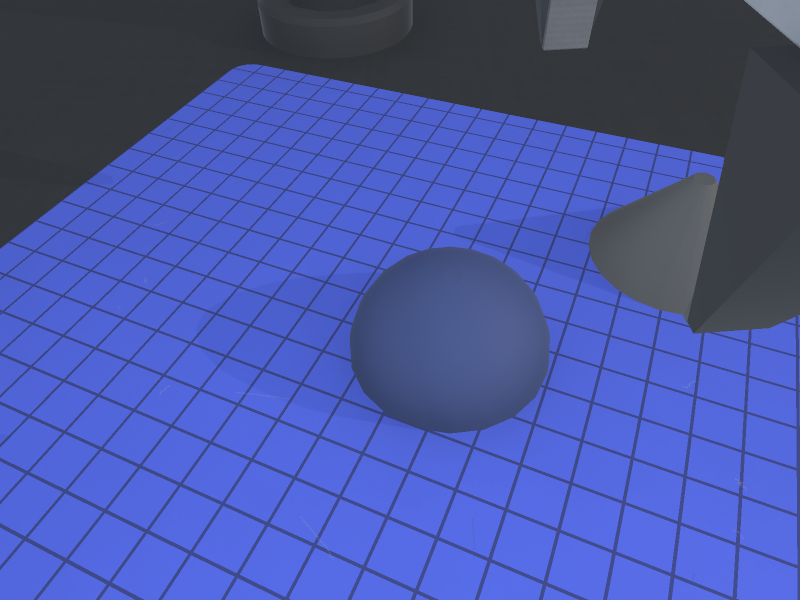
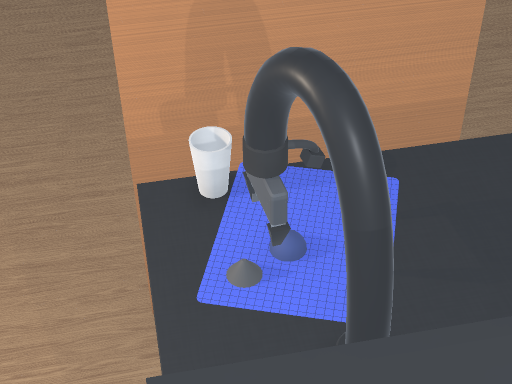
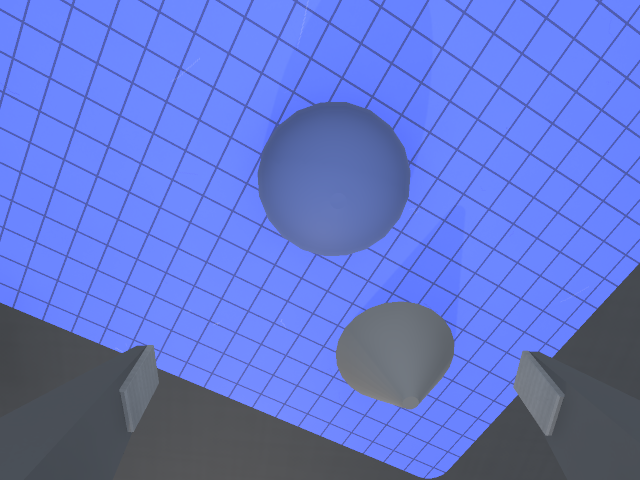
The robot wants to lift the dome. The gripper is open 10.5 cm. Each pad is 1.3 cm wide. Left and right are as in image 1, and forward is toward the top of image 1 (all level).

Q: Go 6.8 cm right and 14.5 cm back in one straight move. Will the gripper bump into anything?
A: Yes.
